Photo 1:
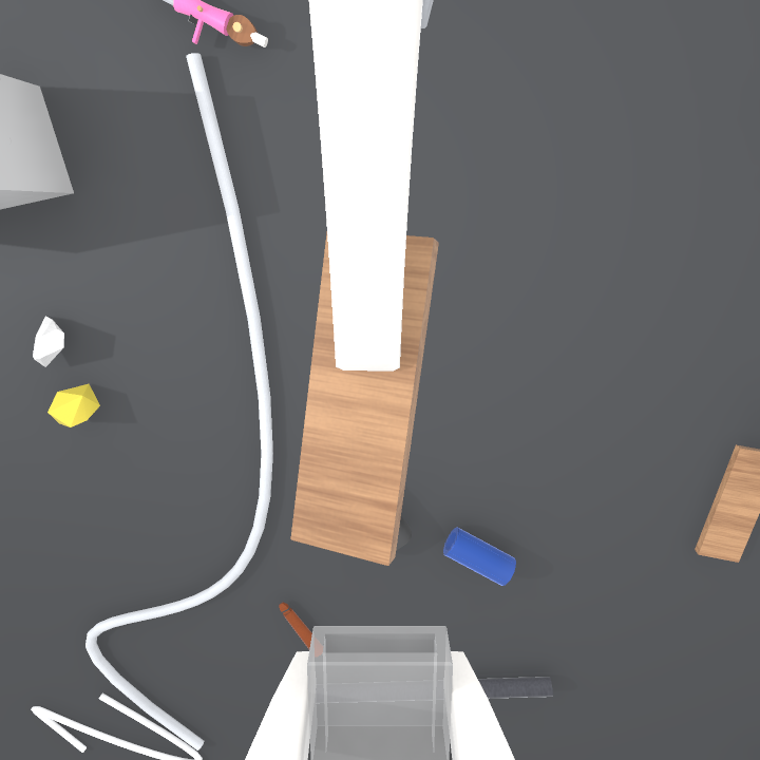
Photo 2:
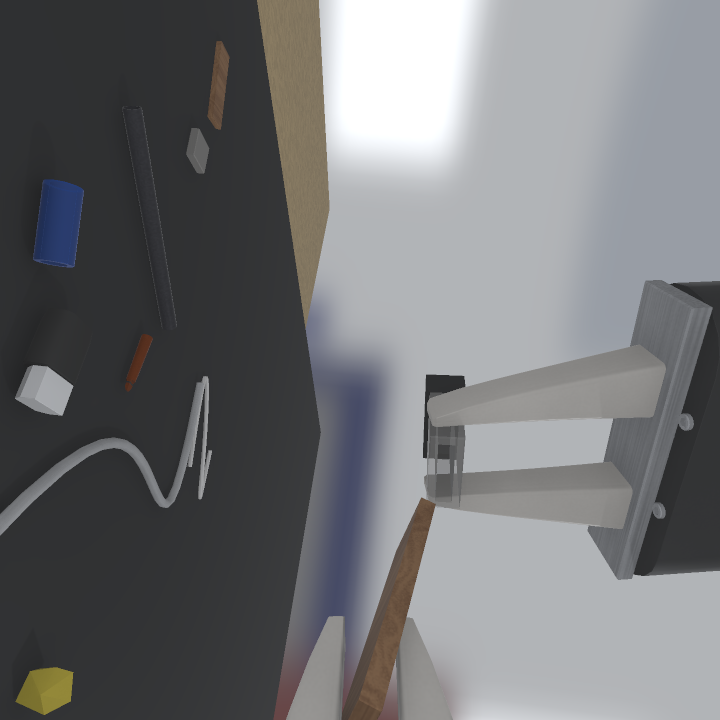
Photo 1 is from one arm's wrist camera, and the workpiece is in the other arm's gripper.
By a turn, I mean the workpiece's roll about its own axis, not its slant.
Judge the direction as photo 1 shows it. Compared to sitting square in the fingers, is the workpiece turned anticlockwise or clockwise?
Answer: clockwise
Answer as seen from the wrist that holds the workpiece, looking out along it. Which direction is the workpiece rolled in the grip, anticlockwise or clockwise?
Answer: clockwise
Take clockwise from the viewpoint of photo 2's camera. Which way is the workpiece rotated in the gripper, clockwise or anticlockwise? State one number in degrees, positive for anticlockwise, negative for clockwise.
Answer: -19
